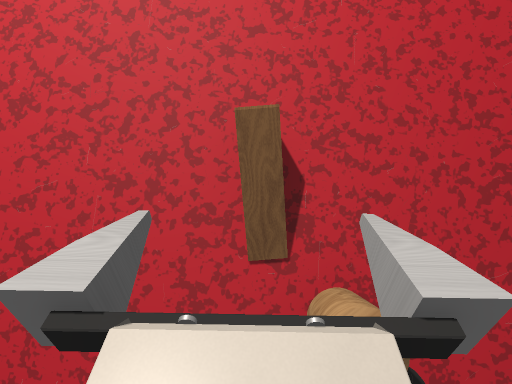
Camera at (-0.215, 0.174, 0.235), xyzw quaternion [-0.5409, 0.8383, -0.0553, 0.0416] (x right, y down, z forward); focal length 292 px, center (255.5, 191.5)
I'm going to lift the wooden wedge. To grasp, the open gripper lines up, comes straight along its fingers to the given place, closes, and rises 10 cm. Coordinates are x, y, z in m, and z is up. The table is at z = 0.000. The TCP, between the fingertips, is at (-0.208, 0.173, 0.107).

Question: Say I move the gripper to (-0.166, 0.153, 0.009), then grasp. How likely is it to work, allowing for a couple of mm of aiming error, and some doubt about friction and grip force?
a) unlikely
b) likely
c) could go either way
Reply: b
